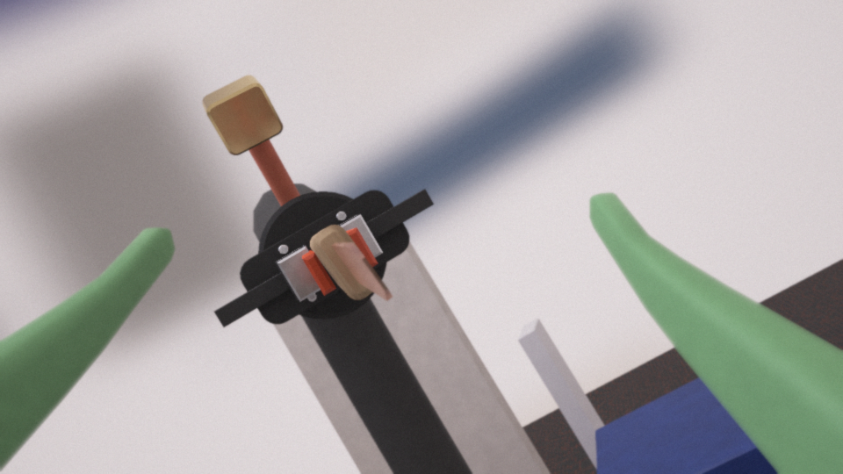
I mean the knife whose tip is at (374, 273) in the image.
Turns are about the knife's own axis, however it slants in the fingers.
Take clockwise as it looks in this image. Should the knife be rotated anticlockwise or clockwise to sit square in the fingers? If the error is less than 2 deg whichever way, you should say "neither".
Clockwise
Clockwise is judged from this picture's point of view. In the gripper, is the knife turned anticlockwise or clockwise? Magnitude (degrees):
Anticlockwise, 6 deg
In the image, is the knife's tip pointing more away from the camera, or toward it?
Toward
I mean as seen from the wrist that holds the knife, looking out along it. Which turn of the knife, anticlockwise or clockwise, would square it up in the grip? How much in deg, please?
Anticlockwise, 6 deg
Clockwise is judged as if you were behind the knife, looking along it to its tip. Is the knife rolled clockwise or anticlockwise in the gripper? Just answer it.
Clockwise
